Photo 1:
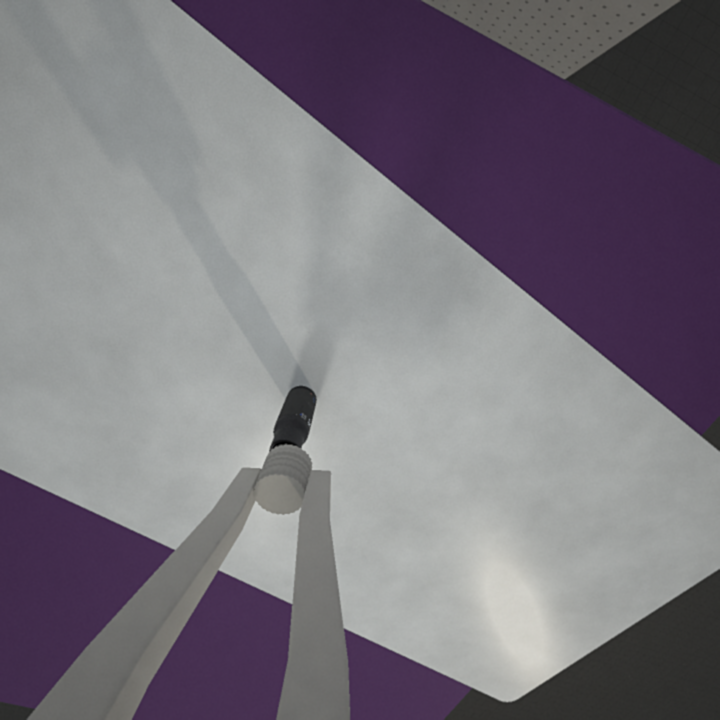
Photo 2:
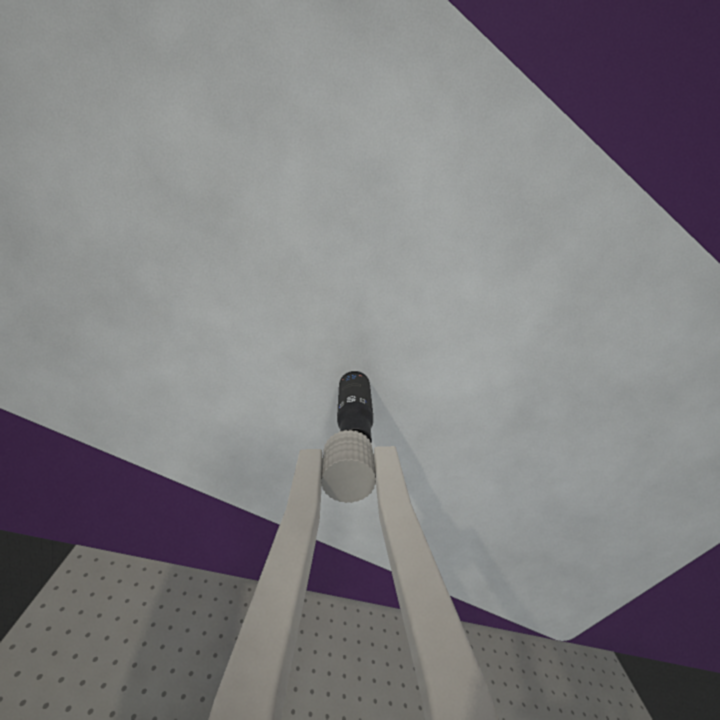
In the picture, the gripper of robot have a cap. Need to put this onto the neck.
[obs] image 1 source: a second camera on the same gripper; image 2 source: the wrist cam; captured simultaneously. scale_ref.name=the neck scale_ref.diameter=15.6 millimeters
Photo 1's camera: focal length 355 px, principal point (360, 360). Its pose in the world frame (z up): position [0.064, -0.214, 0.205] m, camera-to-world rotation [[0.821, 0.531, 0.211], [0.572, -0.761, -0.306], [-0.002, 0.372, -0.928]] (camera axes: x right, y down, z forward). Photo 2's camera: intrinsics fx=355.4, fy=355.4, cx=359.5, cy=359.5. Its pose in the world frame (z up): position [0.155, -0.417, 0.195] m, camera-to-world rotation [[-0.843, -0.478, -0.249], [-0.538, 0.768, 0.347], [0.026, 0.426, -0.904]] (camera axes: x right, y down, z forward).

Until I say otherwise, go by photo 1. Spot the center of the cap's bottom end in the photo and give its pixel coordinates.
(289, 463)
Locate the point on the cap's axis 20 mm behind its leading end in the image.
(279, 494)
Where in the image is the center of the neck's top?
(284, 452)
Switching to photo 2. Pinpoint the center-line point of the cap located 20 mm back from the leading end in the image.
(348, 481)
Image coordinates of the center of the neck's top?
(355, 441)
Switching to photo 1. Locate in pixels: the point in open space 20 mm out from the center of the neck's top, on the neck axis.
(275, 479)
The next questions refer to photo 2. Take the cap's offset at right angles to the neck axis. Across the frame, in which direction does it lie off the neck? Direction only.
left
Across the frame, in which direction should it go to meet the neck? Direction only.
right
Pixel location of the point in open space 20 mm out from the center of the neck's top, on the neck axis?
(356, 470)
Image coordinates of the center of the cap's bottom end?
(348, 450)
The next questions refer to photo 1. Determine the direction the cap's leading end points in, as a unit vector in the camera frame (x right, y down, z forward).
[0.02, -0.40, 0.92]
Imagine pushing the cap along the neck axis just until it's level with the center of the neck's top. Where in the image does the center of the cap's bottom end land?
(291, 453)
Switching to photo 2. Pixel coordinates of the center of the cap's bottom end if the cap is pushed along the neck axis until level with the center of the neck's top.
(348, 440)
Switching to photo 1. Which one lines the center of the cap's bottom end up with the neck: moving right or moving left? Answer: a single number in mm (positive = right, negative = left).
-4
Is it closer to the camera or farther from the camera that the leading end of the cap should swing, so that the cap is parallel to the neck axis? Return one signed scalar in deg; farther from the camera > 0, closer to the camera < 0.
2
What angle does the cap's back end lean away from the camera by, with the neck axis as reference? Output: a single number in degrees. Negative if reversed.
2
